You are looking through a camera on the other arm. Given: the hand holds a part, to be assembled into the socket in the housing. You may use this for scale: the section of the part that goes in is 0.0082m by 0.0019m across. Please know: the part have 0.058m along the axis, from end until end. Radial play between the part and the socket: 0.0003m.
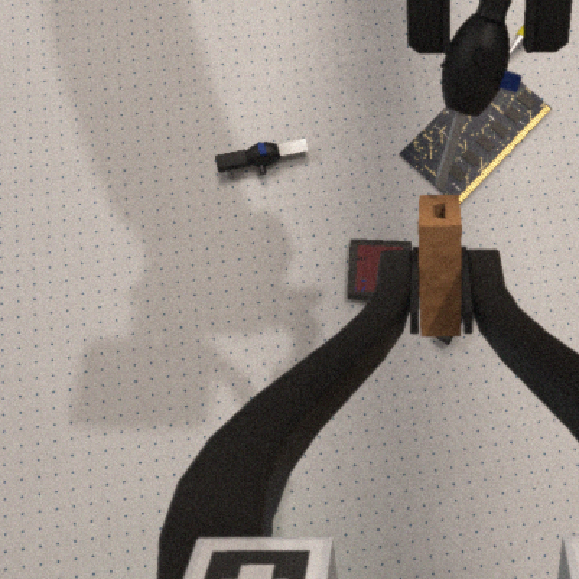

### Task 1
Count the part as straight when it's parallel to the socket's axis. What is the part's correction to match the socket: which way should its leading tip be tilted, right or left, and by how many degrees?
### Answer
Right, 17 degrees

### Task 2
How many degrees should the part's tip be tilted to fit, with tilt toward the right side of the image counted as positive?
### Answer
17°

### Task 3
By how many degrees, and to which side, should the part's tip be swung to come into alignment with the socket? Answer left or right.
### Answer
17 degrees, right

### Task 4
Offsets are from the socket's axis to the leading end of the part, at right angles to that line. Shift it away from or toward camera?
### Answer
Toward

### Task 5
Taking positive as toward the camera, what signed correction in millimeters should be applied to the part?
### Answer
+7 mm

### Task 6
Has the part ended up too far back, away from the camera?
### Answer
Yes

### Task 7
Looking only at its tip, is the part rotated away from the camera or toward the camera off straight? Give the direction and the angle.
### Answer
Toward the camera, 10°

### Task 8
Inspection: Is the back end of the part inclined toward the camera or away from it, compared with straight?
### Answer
The back end is inclined 10° away from the camera.
